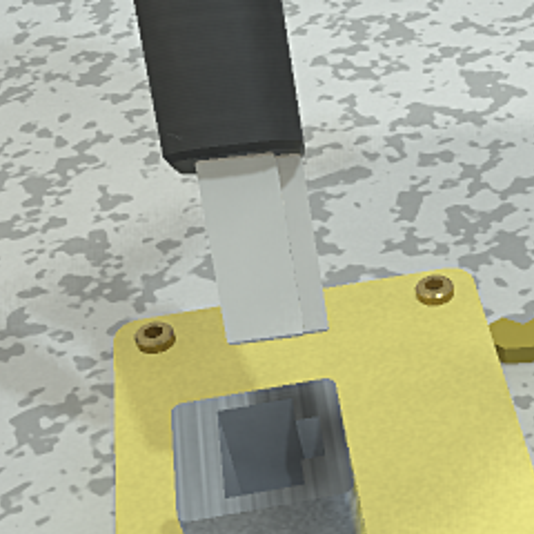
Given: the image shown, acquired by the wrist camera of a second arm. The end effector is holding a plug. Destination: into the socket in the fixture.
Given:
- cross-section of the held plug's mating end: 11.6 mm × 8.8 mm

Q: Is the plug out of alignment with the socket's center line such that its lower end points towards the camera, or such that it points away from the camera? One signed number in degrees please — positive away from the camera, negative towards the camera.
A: -34
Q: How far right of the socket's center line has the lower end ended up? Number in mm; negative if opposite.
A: 3.2
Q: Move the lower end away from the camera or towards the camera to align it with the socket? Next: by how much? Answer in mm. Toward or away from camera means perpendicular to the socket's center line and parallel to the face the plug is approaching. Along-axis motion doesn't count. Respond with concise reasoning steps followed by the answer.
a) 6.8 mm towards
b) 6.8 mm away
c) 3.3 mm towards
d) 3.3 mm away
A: Lower end at (268, 338), socket at (259, 446)
Gap along the axis ≈ 6.3 mm
Pushed straight in, it lands at (282, 392)
Its miss has a component of 47.5 px away from the camera
Scale that way ≈ 6.96 px/mm
Offset = 47.5 / 6.96 = 6.8 mm
=> a
